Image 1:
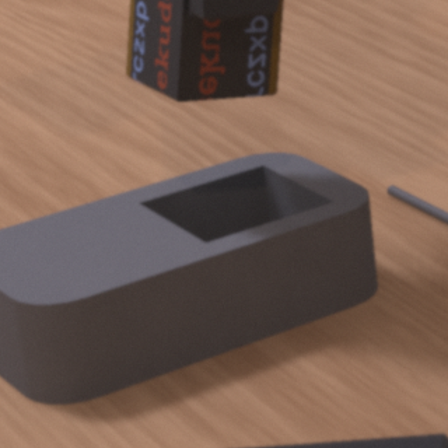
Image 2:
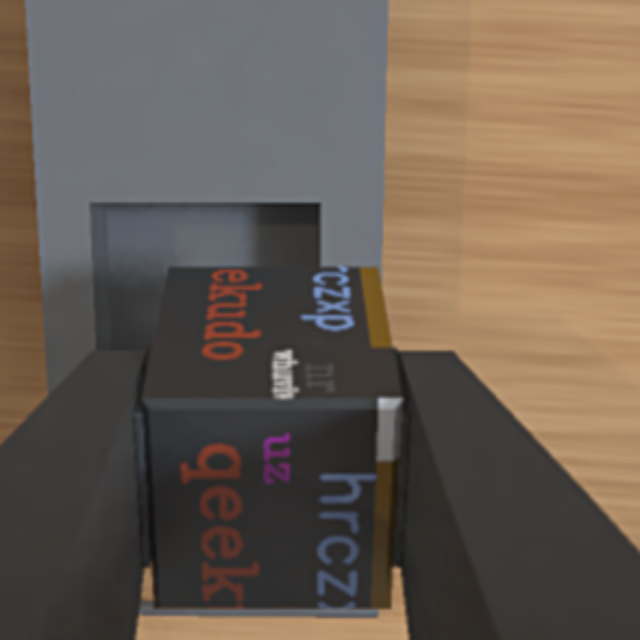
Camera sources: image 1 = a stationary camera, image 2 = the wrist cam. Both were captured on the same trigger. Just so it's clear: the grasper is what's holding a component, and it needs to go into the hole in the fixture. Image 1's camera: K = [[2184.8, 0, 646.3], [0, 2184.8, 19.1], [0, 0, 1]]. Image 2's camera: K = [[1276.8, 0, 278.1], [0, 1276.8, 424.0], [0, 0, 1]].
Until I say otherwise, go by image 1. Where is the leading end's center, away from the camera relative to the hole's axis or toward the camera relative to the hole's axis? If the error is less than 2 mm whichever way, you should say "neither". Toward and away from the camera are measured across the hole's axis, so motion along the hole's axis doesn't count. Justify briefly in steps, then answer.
Image 1: leading end at (201, 86), hole at (235, 202)
Image 2: leading end at (273, 358), hole at (207, 316)
Let g be the gap along the axis, d the offset away from image 1's camera, and s the offset to the right in image 1
s ≈ -4.7 mm
In image 1 it looks 27.0 mm out along the axis: 0.93 g + 0.37 d = 27.0
In image 2 it looks 9.3 mm across the axis (right is positive): 0.98 d - 0.21 s = 9.3
Solving: g = 25.7 mm, d = 8.5 mm
Final answer: Away
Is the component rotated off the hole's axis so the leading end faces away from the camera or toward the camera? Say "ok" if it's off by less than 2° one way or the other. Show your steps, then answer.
If it were straight, the component would be seen about 72° from end-on
It's seen about 77° from end-on
Its tail end leans 77 - 72 = 5° away from the camera, so its leading end points toward the camera
Final answer: Toward
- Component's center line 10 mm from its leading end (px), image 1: (203, 43)
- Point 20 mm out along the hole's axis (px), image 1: (226, 120)
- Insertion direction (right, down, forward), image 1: [0.05, 0.95, 0.30]
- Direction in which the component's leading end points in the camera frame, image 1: [-0.10, 0.98, 0.19]
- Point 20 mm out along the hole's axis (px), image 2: (198, 350)
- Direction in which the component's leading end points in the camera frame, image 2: [0.00, -0.48, 0.88]
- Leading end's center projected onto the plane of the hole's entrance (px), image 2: (274, 312)
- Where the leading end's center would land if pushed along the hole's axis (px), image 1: (213, 191)
